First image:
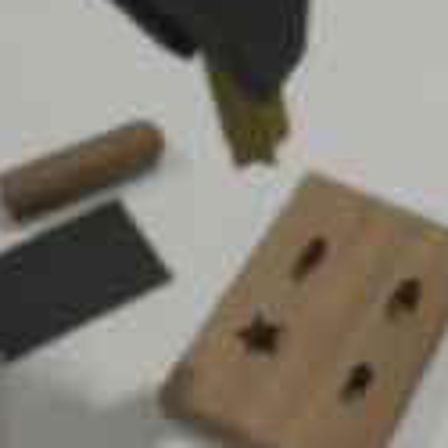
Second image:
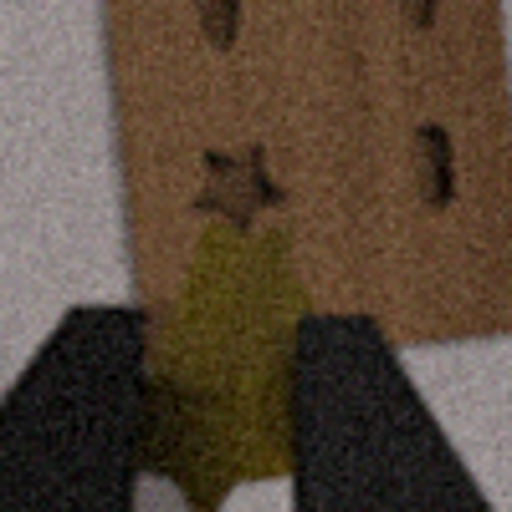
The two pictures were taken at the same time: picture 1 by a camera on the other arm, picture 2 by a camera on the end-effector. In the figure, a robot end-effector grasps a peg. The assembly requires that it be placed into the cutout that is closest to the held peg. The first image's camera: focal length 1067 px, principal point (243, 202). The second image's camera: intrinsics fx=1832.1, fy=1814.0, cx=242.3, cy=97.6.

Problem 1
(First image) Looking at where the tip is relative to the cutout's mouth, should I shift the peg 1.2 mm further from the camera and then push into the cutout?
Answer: No. Swing the peg's rear end 8° to the right and 3° further from the camera, pivoting on its tip. Twist it 9° anticlockwise, as seen from its rear end. Then make that move, and slide it straight in.
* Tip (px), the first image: (257, 146)
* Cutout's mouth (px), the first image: (260, 337)
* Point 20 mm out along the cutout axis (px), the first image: (258, 285)
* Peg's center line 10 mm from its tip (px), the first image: (248, 109)
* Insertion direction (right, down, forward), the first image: [0.02, 0.63, 0.78]
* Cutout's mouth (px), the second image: (237, 187)
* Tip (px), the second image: (249, 277)
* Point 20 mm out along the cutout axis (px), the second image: (237, 207)
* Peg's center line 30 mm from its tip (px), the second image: (218, 396)
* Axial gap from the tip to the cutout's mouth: 63.6 mm
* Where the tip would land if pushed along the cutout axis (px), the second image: (245, 194)
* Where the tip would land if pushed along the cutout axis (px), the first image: (261, 342)

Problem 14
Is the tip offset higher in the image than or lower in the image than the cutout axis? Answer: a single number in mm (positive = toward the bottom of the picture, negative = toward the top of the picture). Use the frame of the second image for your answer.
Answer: +0.8
